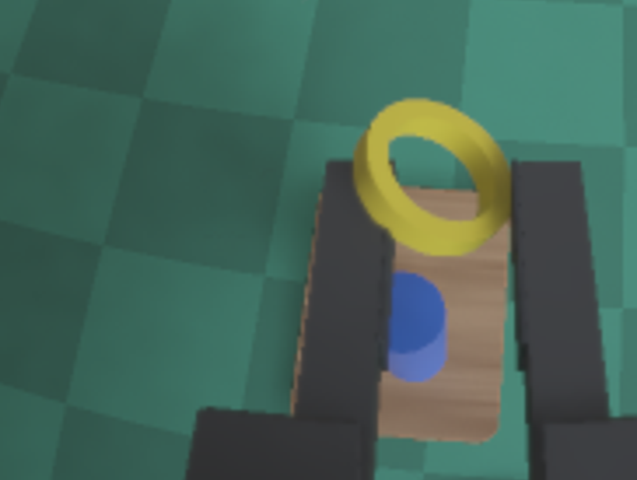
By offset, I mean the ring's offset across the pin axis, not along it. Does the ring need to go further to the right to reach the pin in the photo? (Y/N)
N
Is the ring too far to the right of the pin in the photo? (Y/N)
Y
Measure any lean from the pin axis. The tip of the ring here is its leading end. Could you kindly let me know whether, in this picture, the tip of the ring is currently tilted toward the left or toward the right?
The tip is tilted toward the left.
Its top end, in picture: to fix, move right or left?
left
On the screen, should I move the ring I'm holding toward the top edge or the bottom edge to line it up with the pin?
bottom
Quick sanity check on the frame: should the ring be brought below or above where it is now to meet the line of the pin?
Below
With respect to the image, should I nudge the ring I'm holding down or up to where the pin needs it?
down
